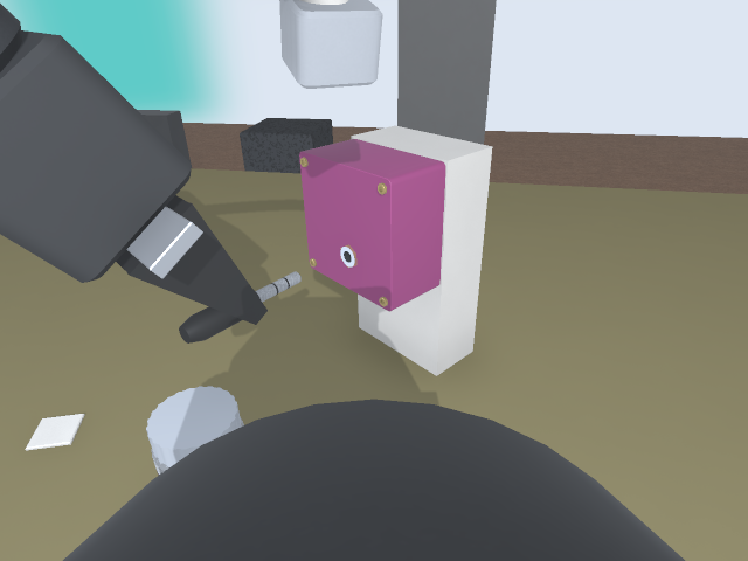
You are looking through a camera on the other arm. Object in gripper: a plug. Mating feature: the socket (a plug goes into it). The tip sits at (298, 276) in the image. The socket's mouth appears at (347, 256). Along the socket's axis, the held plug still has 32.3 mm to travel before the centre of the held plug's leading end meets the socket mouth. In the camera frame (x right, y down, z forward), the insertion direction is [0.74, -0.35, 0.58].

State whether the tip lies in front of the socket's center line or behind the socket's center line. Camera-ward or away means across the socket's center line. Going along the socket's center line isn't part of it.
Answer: Behind
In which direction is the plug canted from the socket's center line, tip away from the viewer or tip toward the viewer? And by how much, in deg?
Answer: 7° away
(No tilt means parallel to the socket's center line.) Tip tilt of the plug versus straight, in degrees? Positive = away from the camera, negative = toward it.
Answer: +7°
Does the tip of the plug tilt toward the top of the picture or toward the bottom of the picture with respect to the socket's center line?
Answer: Up
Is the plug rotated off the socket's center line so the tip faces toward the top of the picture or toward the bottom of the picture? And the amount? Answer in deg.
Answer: 4° up
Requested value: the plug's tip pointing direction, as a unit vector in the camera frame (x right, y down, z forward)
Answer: [0.64, -0.39, 0.67]
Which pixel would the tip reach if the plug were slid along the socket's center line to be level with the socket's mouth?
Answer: (344, 257)
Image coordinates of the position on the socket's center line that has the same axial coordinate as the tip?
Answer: (300, 276)
